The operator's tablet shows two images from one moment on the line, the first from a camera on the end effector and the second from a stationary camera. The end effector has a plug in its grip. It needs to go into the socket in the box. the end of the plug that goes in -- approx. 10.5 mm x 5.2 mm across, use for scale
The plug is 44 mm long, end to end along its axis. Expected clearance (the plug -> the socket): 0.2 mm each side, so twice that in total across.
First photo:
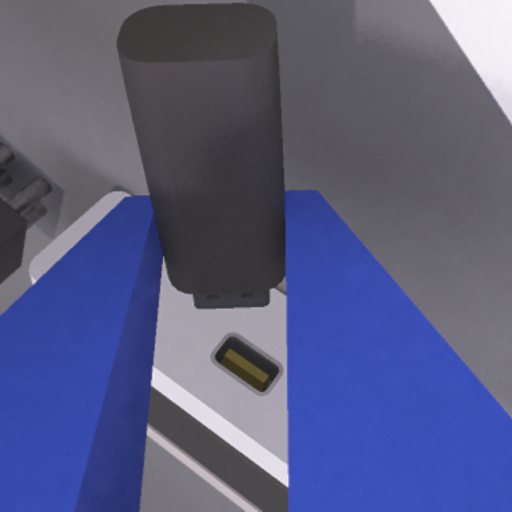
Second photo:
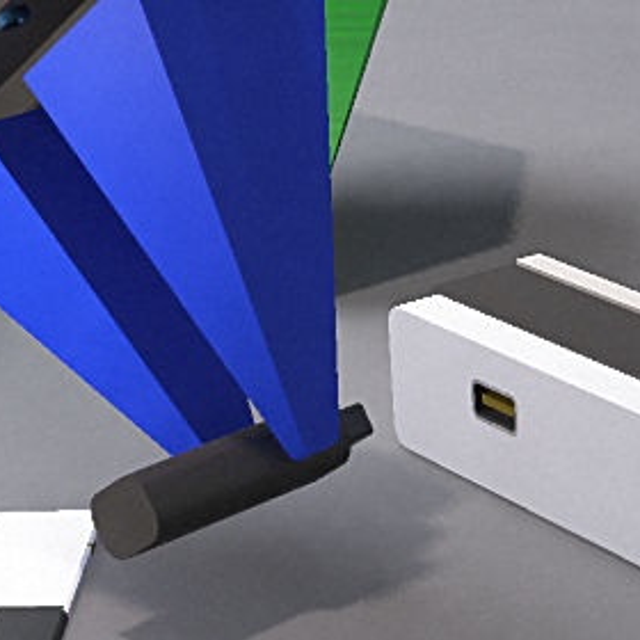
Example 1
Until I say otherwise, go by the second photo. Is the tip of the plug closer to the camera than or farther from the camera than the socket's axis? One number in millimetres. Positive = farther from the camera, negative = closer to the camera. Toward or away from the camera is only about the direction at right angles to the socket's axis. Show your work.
The second photo: tip at (350, 427), socket at (494, 407)
The first photo: tip at (232, 293), socket at (246, 363)
Let g be the gap along the axis, d the offset away from the second photo's camera, and s the offset downward in the second photo
s ≈ -3.6 mm
In the second photo it looks 21.9 mm out along the axis: 0.84 g + 0.55 d = 21.9
In the first photo it looks -3.6 mm across the axis (right is positive): 1.0 d + 0.02 s = -3.6
Solving: g = 28.4 mm, d = -3.5 mm
=> -3.5

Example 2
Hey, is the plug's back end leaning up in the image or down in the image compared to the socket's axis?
Down

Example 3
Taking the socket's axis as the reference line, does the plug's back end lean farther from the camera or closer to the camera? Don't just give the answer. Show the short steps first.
Tip at (350, 427)
30 mm back along its center line: (200, 487)
If it were straight, that would be at (180, 480)
The difference has a component of 13.8 px closer to the camera
At about 3.04 px/mm, that's 13.8 / 3.04 = 4.5 mm
Its back end leans asin(4.5 / 30) = 9° that way, so its tip points farther from the camera
=> Closer

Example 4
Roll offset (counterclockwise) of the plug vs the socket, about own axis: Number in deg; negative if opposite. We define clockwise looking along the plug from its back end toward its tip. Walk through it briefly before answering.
Across its tip, its midline runs from (342, 412) to (357, 443)
Matched to the socket, that would run from (349, 411) to (351, 443)
So it's rolled about 34° counterclockwise
=> 34
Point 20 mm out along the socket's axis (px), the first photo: (256, 305)
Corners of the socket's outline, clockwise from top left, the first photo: (231, 333), (282, 368), (263, 394), (211, 358)
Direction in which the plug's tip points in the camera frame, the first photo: [0.01, 0.76, 0.65]
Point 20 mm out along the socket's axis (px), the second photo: (391, 439)
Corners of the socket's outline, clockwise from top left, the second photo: (473, 381), (514, 400), (515, 433), (474, 414)
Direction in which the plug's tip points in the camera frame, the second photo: [0.70, -0.40, 0.60]
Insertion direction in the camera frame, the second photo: [0.81, -0.34, 0.48]
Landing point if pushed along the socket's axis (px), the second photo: (499, 381)
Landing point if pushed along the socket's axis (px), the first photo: (222, 380)

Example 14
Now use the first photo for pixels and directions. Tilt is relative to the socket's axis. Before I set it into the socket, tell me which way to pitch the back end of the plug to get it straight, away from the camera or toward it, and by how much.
Toward the camera by 4°

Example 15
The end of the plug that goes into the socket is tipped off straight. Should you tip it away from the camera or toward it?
away

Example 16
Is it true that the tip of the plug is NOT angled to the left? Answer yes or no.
yes

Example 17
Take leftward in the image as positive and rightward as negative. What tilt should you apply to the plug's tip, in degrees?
8°

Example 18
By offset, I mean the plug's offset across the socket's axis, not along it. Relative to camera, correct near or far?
Far

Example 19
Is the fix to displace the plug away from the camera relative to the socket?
Yes

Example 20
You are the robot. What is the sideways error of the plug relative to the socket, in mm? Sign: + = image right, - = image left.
-3.7 mm

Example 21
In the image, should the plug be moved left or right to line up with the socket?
Right
